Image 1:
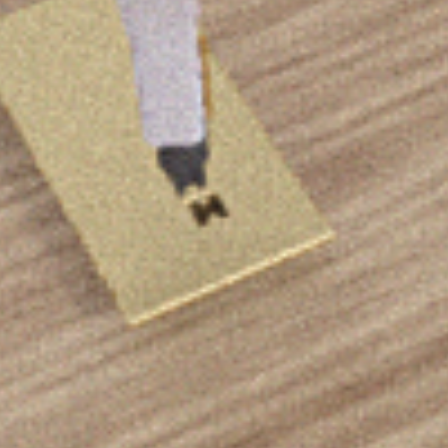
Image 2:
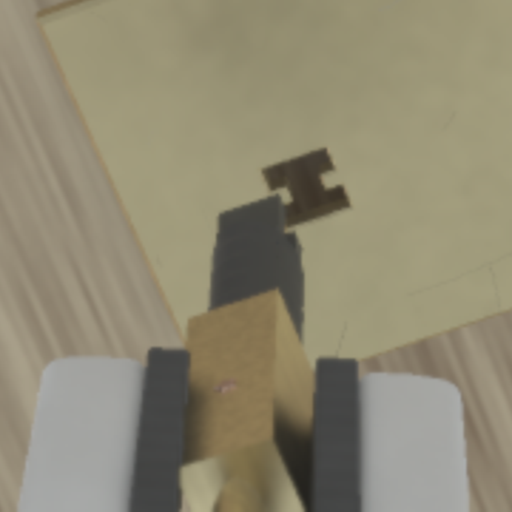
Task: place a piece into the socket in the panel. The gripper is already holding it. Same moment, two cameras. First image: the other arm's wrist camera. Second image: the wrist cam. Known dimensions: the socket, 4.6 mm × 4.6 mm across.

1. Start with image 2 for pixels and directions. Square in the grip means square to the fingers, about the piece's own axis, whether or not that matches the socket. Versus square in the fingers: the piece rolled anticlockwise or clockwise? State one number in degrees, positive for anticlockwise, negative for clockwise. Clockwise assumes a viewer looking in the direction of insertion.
+23.6
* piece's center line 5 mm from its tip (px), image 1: (183, 158)
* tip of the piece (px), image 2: (260, 228)
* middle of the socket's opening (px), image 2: (306, 189)
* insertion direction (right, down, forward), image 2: [0.04, -0.29, 0.96]

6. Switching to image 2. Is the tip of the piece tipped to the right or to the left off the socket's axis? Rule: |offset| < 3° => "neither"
neither
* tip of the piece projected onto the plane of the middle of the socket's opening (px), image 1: (191, 226)
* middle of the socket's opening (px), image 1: (207, 208)

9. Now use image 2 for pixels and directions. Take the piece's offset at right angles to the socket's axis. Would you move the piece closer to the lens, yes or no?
No

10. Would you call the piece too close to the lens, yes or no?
Yes
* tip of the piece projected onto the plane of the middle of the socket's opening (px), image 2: (264, 154)
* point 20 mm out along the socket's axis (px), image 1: (199, 116)
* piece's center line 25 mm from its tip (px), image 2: (249, 455)
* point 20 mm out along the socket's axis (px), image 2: (302, 350)
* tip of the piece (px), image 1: (186, 182)
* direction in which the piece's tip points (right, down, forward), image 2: [0.04, -0.29, 0.96]
